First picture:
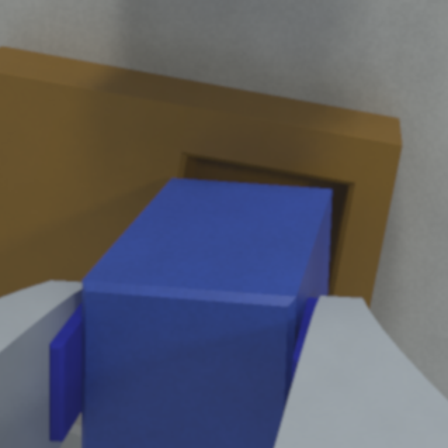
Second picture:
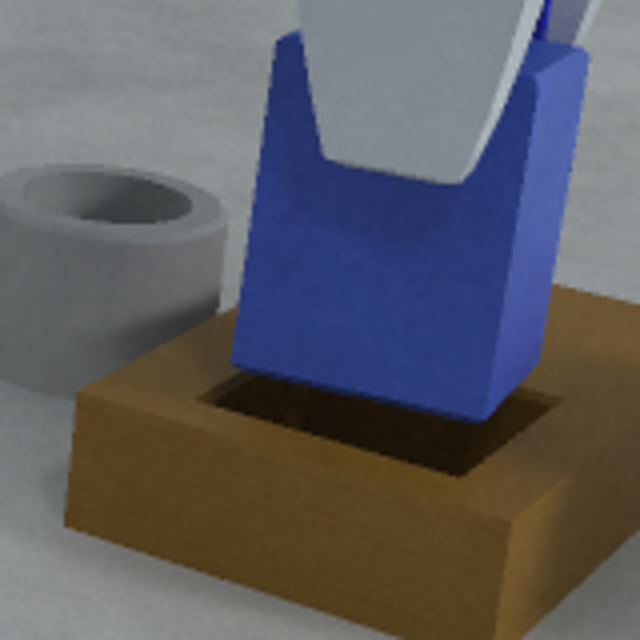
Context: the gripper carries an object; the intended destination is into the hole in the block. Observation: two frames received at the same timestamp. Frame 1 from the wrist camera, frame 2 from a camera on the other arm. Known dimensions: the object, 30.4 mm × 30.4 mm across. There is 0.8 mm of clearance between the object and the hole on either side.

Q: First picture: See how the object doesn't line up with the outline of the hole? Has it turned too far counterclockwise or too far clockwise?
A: counterclockwise
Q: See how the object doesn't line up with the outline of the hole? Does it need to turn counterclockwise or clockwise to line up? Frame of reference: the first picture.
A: clockwise
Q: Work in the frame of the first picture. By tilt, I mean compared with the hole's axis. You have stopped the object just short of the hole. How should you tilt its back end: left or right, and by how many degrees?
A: Right, 4°
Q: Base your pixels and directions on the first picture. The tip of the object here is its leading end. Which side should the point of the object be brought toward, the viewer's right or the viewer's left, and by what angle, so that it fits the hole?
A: The viewer's left, 4°
